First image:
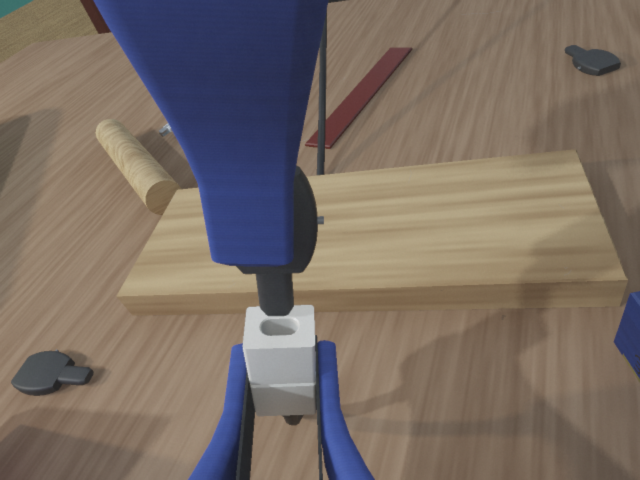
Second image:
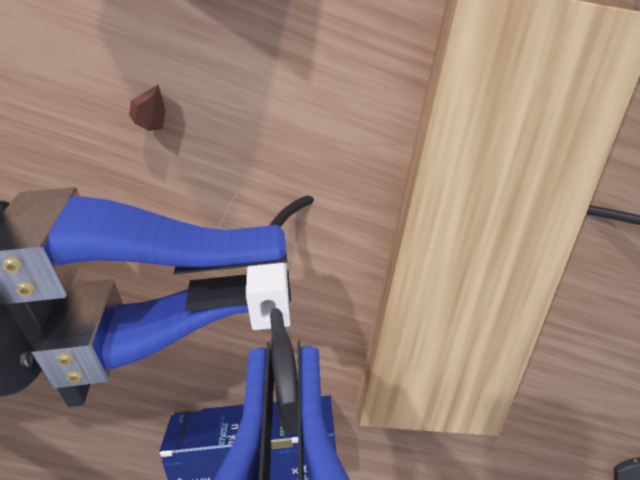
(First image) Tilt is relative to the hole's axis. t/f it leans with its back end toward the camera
false

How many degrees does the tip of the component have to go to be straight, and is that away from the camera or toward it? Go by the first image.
4.8°, away from the camera

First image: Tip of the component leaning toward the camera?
Yes

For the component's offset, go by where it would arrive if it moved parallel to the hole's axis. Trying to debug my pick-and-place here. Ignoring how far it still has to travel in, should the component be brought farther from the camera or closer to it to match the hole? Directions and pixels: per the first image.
Closer
